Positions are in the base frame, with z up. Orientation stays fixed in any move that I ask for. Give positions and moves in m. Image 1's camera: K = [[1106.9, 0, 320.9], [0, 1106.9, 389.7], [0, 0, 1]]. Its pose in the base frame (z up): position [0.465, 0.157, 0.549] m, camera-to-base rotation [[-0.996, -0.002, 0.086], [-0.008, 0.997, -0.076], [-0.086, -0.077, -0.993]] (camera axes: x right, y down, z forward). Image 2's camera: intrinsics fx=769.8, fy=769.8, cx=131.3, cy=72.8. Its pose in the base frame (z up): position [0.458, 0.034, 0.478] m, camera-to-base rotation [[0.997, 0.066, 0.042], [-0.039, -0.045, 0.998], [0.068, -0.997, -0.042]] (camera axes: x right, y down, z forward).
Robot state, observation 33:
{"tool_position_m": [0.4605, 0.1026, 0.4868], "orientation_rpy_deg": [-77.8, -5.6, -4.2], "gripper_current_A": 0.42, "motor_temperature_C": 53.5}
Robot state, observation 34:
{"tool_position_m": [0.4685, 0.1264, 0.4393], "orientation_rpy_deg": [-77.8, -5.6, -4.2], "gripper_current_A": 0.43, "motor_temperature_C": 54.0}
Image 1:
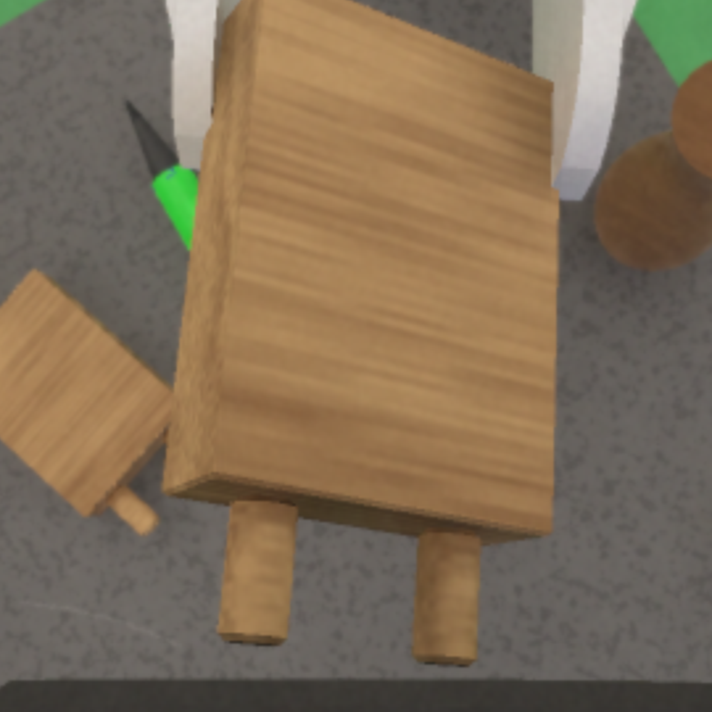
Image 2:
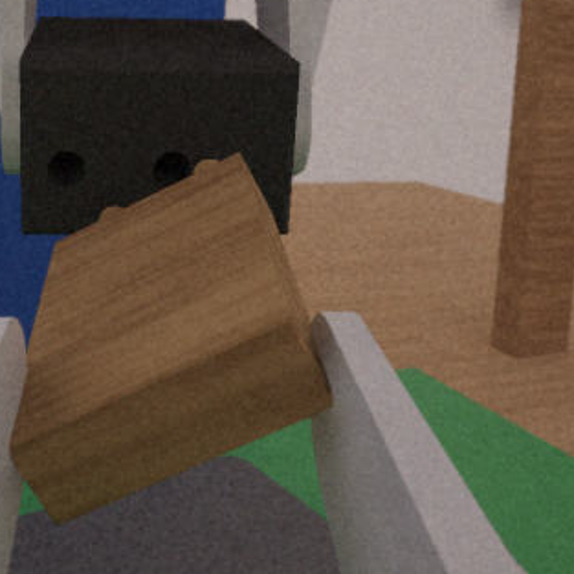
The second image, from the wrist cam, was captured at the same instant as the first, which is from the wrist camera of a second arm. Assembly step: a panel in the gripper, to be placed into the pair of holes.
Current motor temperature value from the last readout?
54.0 C
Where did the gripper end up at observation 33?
[0.4605, 0.1026, 0.4868]
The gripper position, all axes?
[0.4685, 0.1264, 0.4393]
